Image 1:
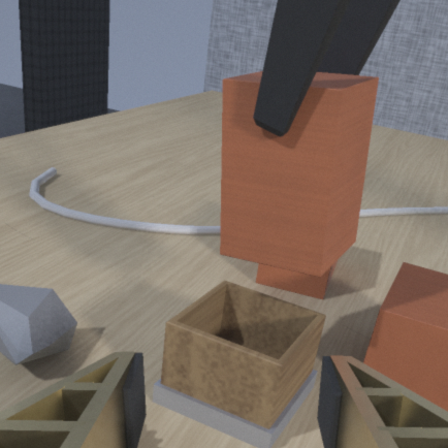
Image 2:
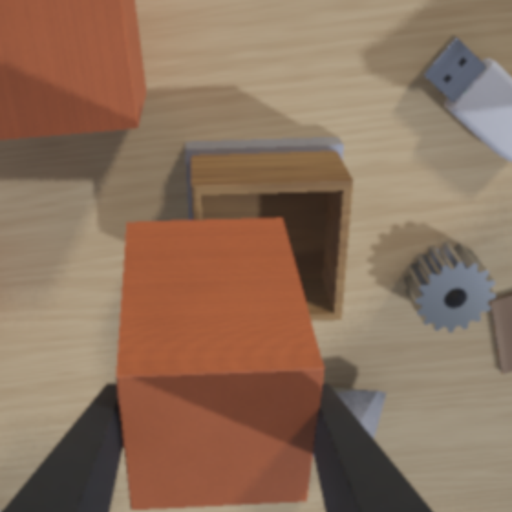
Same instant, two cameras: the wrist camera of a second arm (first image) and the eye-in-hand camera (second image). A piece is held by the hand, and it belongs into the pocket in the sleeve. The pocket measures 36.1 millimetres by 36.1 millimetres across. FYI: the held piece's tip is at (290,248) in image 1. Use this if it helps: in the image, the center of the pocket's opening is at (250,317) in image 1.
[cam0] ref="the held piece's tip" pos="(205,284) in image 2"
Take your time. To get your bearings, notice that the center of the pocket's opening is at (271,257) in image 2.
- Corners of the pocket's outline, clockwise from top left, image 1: (176,321), (226,283), (317,314), (278,359)
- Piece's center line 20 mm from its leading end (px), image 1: (294,189)
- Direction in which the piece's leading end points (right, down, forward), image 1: [-0.02, 0.85, 0.52]
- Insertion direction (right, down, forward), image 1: [-0.13, 0.84, 0.53]
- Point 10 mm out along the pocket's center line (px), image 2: (274,274)
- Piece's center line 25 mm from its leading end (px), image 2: (211,349)
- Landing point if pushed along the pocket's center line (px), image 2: (204,248)
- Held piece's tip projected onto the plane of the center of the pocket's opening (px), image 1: (279,301)
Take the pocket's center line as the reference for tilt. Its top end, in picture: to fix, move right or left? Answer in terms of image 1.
right
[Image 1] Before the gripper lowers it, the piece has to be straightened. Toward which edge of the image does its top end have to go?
Right
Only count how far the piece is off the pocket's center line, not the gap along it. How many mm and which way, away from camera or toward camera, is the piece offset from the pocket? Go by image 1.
15.7 mm away from the camera.
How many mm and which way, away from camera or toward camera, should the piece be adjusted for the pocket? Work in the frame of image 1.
15.7 mm toward the camera.
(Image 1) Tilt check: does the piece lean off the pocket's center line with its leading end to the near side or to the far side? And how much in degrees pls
0°
